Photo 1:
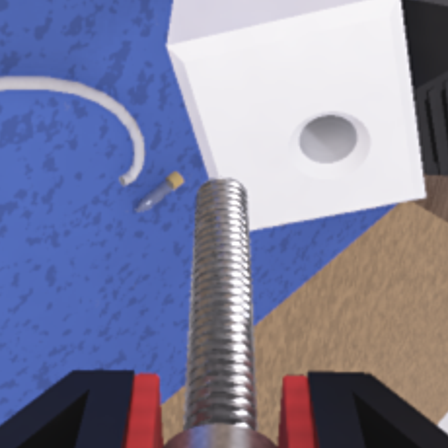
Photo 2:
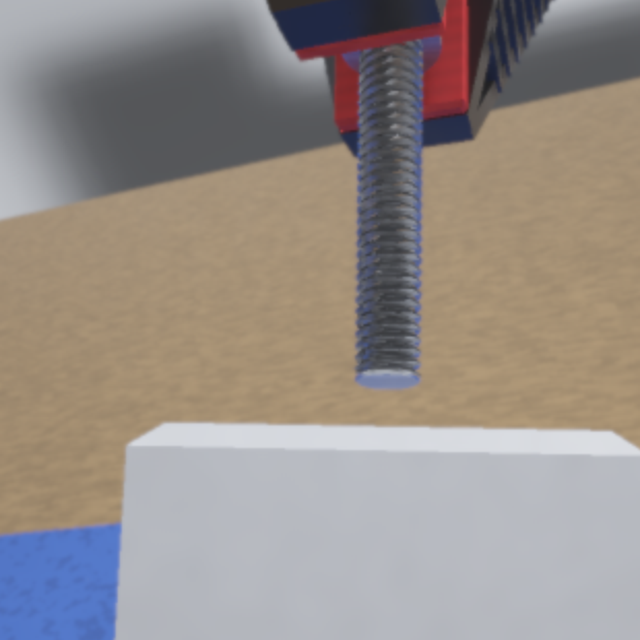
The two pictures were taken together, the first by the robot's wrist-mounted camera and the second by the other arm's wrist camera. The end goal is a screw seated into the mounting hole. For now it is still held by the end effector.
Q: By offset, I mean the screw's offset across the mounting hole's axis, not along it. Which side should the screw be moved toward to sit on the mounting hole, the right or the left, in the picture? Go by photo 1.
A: right

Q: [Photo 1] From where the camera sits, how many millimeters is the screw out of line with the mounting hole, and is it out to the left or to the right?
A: 13.1 mm, to the left

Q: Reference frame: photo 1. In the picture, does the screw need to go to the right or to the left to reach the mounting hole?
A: It needs to go to the right.
